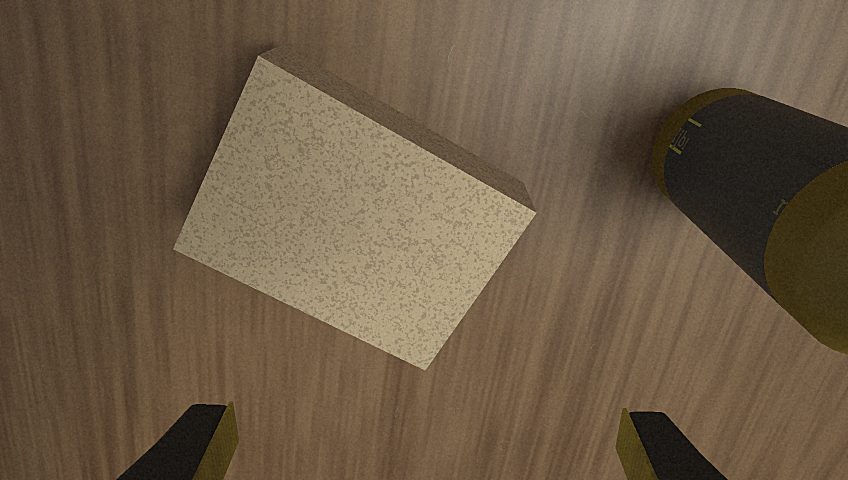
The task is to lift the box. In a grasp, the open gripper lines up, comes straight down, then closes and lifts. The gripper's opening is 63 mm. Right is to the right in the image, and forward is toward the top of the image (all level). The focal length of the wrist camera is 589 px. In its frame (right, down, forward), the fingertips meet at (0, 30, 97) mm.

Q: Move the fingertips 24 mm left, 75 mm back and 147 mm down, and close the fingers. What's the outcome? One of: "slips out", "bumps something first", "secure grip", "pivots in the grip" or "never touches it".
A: bumps something first

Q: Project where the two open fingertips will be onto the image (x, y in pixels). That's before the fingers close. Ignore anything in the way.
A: (306, 324) and (447, 326)

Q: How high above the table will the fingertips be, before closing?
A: 25 mm
